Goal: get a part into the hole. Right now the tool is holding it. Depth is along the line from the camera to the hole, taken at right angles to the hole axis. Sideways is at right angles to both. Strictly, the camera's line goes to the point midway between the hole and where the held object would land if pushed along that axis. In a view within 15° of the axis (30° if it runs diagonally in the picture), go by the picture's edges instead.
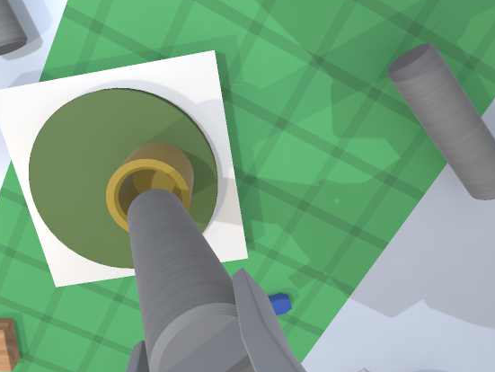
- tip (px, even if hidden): (155, 215)
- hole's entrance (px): (148, 199)
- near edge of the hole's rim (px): (158, 172)
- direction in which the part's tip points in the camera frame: [-0.26, -0.22, 0.94]
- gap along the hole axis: 6 mm
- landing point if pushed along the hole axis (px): (157, 210)
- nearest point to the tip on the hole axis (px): (146, 203)
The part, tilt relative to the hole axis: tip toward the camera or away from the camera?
away
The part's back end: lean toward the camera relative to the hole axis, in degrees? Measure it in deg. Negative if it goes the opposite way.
10.4
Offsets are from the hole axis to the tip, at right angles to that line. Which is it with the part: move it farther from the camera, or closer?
Move it closer to the camera, 4 mm.
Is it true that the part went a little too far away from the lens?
Yes
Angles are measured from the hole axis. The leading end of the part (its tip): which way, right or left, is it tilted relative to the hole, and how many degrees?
Left, 12.4°
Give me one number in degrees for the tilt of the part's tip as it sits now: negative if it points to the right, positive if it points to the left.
+12.4°
